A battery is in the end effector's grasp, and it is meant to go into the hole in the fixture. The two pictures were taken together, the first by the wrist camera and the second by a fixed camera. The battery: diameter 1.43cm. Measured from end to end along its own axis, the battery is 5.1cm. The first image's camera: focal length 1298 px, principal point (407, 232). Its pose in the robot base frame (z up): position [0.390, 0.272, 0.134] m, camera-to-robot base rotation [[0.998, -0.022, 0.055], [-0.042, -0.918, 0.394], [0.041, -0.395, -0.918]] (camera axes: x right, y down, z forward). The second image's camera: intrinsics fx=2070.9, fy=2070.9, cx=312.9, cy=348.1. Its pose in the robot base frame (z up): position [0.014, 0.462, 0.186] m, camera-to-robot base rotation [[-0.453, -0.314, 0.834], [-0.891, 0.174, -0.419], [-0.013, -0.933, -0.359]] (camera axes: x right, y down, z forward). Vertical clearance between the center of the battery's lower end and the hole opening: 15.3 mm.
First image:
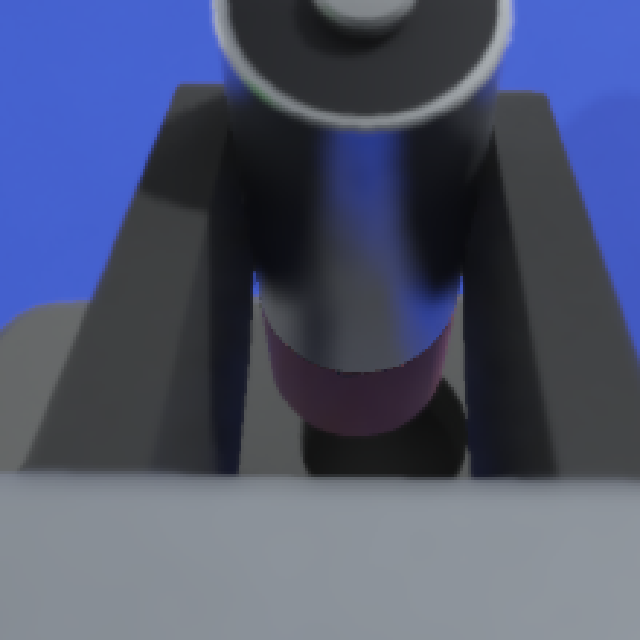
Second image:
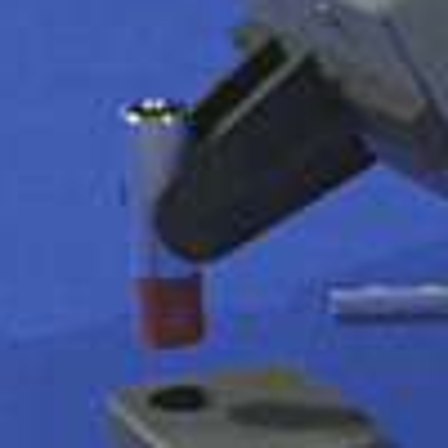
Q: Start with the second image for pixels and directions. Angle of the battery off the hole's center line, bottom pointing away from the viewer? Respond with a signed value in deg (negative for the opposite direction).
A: 1

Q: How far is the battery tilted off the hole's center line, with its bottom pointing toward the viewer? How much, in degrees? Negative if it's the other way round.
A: -1

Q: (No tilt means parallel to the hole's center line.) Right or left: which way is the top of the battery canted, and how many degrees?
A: Left, 2 degrees

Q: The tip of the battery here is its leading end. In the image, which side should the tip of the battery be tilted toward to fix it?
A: Left

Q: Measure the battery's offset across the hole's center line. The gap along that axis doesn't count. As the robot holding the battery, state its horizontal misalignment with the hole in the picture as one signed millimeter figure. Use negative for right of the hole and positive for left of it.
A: +1.7 mm

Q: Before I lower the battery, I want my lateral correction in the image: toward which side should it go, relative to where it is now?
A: The right.

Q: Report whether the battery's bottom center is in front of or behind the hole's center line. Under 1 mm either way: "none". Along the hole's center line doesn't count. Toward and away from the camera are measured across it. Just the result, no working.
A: in front

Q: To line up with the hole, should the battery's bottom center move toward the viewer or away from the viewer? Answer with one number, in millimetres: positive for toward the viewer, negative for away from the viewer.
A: -3.3
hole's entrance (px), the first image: (383, 433)
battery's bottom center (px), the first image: (357, 353)
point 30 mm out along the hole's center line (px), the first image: (394, 326)
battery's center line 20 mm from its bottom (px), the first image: (359, 254)
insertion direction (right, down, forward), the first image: [-0.04, 0.40, 0.92]
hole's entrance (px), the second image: (182, 398)
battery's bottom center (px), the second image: (172, 338)
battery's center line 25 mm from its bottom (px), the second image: (164, 225)
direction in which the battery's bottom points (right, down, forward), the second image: [0.04, 0.93, 0.37]
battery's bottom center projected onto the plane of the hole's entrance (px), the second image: (175, 405)
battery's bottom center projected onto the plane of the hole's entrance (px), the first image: (356, 404)

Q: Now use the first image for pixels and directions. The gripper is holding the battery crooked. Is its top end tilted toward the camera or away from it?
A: away

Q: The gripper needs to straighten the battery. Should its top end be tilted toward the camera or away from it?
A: toward

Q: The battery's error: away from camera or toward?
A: Away from the camera.

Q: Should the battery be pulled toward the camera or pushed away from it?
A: pulled
